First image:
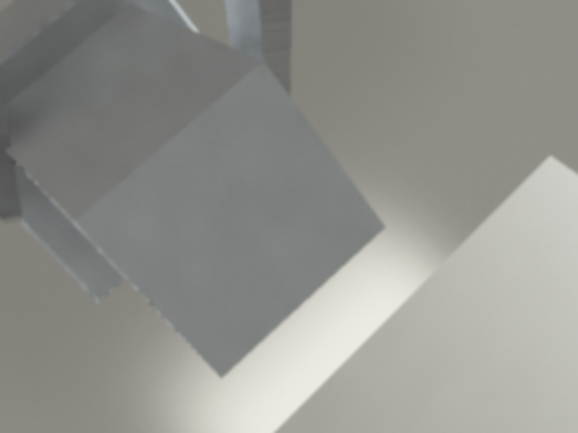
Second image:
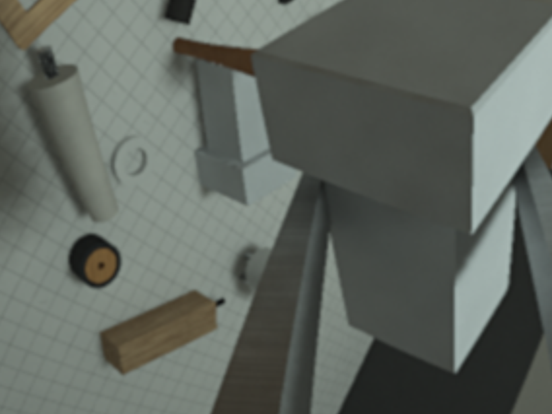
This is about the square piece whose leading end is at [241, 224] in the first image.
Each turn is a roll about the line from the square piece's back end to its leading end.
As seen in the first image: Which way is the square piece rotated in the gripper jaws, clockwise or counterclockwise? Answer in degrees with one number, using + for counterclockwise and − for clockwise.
31

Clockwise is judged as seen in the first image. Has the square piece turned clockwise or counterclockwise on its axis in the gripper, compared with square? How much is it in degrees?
31° counterclockwise

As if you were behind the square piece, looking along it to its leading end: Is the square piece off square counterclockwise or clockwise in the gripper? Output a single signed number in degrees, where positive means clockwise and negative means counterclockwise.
31
